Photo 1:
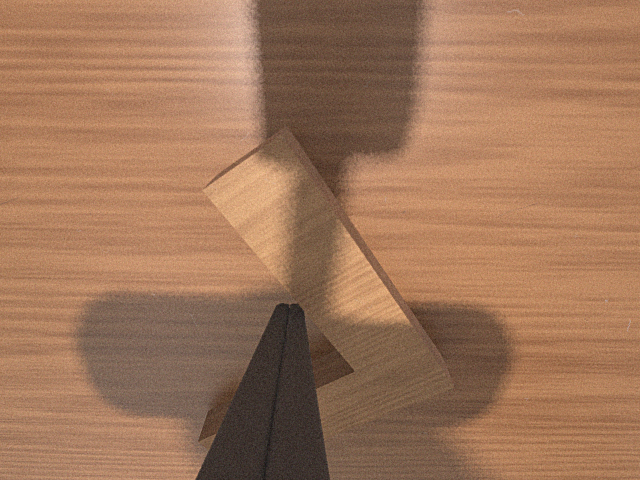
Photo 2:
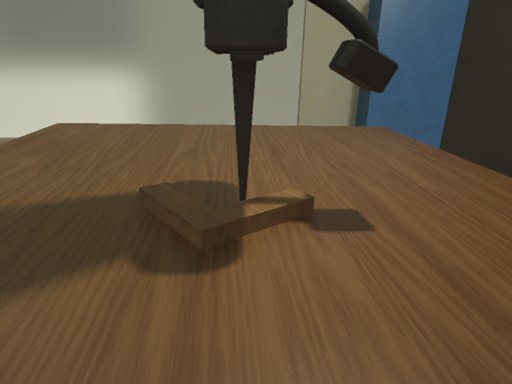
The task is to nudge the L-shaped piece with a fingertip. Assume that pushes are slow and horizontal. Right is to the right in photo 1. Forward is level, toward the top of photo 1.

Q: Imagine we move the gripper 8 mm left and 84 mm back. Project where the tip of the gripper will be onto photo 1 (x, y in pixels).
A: [280, 446]

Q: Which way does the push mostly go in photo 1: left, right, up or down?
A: down

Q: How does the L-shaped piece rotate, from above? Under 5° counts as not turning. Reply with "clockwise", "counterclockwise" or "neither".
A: counterclockwise

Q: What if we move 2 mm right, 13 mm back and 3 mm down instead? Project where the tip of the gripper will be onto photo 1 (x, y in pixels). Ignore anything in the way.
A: [296, 328]
